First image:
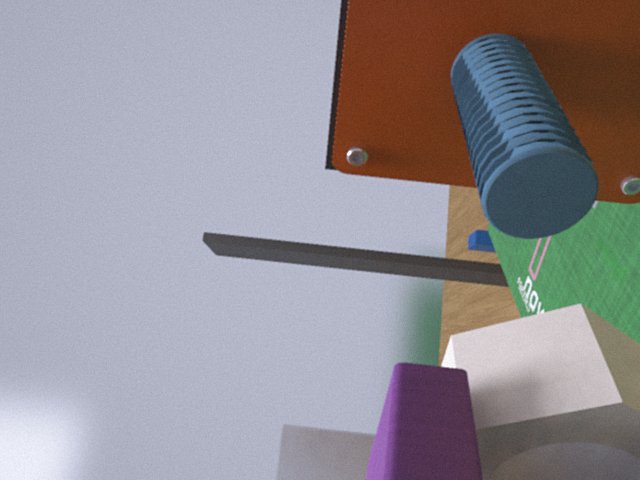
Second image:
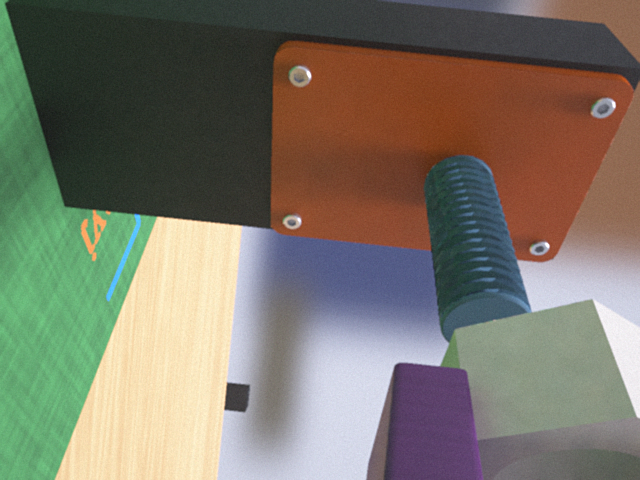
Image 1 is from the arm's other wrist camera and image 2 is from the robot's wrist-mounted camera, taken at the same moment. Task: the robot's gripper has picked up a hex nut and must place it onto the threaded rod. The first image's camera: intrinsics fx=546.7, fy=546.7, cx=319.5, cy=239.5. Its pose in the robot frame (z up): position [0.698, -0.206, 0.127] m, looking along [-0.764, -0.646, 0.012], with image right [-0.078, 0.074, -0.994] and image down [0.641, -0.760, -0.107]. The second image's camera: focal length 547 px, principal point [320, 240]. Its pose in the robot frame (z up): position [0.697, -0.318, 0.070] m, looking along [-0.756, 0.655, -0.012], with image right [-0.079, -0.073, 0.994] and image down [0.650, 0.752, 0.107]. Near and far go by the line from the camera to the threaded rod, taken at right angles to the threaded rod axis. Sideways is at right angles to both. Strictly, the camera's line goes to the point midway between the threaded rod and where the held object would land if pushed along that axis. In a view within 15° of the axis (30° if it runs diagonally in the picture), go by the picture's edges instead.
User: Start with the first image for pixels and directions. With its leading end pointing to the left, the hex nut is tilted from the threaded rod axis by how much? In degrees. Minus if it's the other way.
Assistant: 1
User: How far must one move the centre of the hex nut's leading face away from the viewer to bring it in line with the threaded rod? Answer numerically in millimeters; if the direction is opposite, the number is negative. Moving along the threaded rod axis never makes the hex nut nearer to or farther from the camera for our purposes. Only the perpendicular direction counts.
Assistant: -13.3
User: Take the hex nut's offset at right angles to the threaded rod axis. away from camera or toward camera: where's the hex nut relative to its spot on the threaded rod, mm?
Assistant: away from camera, 13.3 mm
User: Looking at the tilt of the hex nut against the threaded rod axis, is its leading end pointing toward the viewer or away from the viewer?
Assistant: away
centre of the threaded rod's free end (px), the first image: [540, 198]
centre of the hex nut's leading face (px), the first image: [538, 386]
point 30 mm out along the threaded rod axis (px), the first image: [611, 379]
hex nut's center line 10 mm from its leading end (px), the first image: [558, 457]
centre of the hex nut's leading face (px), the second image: [542, 372]
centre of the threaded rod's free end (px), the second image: [486, 327]
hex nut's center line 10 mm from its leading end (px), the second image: [562, 450]
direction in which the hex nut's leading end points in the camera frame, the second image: [0.06, -0.70, 0.71]
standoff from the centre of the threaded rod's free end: 20.2 mm
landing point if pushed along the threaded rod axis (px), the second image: [512, 262]
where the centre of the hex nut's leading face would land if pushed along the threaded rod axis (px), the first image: [508, 277]
